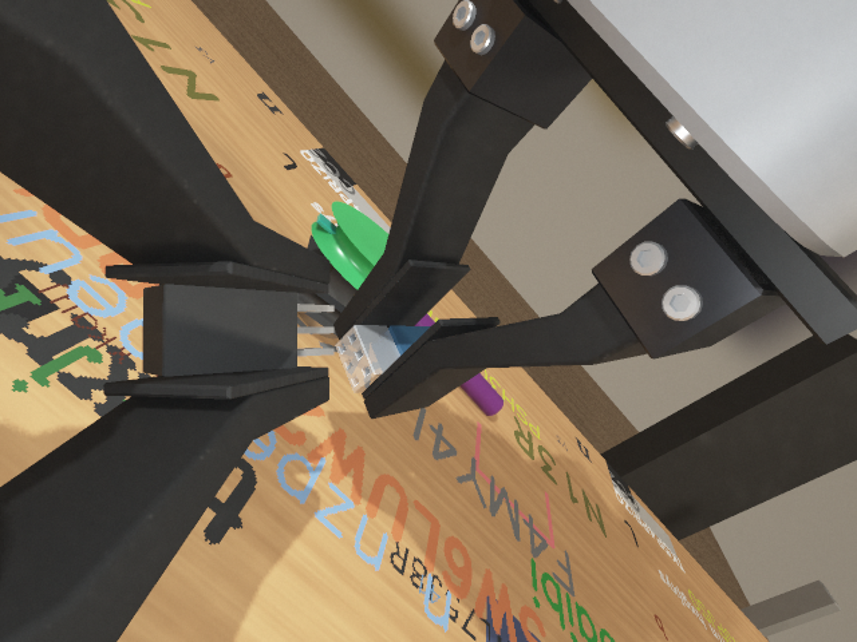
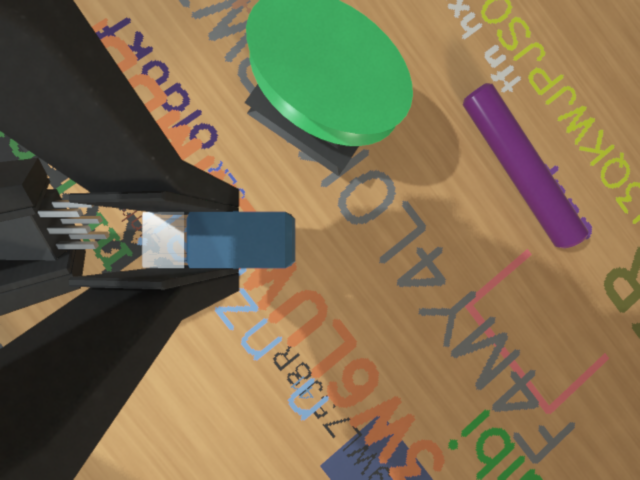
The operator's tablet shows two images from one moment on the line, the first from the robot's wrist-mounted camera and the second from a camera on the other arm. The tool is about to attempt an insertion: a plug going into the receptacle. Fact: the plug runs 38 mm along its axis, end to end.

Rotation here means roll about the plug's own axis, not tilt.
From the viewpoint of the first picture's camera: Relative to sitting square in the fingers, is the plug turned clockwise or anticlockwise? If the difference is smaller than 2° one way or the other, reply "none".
none
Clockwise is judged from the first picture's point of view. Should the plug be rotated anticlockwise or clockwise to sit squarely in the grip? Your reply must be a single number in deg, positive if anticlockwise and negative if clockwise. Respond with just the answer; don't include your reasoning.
0
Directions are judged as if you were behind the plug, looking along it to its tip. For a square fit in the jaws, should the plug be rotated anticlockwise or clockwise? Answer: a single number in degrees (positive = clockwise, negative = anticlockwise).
0
